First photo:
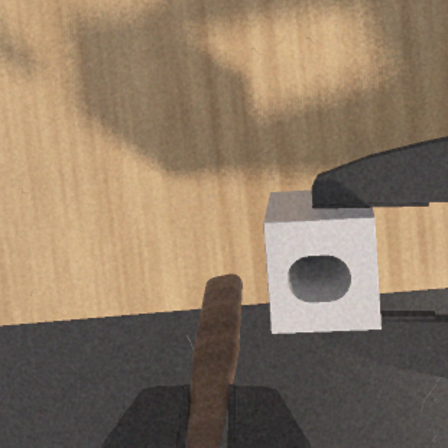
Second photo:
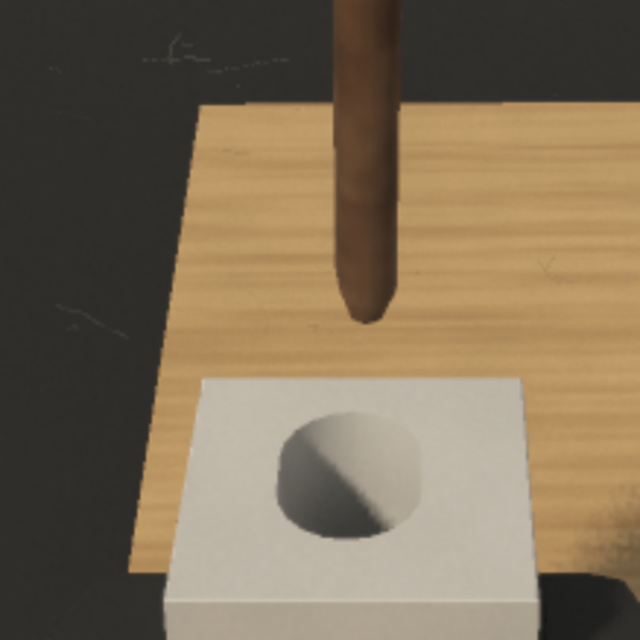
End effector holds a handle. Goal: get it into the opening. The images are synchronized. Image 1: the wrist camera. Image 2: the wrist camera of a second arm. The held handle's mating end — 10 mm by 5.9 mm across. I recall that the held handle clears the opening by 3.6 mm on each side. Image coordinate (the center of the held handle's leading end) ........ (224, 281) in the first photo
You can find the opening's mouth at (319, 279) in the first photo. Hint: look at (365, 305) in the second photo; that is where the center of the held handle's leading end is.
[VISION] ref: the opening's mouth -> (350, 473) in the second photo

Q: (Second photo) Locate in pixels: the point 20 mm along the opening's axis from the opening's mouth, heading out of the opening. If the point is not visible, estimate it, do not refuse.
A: (345, 289)
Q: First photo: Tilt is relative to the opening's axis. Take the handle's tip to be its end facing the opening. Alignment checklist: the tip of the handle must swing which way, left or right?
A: right
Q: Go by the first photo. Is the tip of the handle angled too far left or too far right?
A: Too far left
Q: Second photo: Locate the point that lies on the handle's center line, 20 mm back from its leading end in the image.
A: (366, 143)
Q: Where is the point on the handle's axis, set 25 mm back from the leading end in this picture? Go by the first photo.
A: (220, 312)
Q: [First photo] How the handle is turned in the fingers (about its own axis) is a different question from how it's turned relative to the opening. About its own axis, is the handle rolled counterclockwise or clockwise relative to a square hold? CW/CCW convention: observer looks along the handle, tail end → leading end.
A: Counterclockwise
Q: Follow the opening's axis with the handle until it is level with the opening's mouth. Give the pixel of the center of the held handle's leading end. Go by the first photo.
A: (224, 281)
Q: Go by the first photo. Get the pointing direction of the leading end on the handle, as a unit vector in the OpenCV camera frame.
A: [0.02, -0.11, 0.99]
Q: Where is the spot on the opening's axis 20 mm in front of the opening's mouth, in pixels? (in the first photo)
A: (319, 305)
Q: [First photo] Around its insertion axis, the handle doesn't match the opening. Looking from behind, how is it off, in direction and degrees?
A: Counter-clockwise by 9°
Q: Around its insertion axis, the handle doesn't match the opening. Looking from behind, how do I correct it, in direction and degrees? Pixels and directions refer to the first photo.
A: Clockwise by 9°
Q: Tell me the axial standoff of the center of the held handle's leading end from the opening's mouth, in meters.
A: 0.0003
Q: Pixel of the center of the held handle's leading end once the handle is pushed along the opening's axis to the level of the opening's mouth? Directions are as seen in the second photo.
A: (365, 307)
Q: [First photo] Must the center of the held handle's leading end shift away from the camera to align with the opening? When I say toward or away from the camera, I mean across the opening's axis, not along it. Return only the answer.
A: No
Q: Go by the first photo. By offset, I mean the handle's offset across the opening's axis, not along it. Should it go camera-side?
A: Yes.
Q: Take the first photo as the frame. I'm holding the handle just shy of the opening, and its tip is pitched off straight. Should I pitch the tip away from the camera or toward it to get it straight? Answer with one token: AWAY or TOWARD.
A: TOWARD
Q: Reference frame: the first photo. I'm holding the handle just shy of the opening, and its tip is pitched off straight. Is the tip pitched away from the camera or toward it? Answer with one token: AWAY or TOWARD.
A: AWAY
